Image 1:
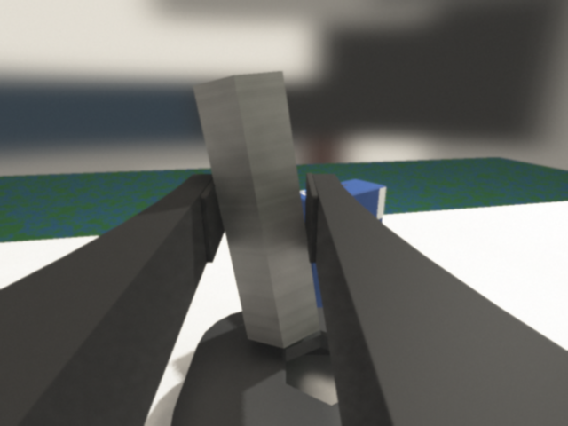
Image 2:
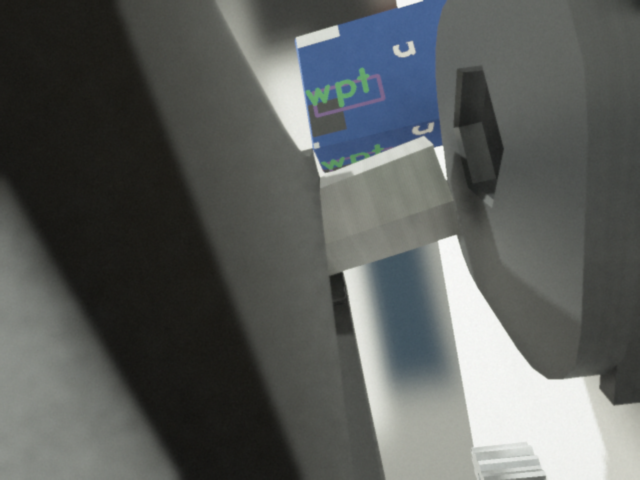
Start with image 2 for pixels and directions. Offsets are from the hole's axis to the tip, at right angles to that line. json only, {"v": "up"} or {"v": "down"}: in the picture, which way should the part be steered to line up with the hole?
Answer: {"v": "up"}

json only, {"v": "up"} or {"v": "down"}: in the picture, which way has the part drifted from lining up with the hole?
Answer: {"v": "down"}

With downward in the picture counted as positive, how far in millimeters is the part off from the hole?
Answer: +7.9 mm

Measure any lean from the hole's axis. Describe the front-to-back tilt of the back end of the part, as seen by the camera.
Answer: Leaning away from the camera

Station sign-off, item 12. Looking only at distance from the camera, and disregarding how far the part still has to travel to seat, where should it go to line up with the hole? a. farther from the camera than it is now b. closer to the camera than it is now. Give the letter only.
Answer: b

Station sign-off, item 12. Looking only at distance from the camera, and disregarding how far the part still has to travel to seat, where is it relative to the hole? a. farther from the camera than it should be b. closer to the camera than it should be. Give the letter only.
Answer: a

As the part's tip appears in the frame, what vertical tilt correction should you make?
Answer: Tip tilted down

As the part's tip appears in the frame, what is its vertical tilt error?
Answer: Tip tilted up
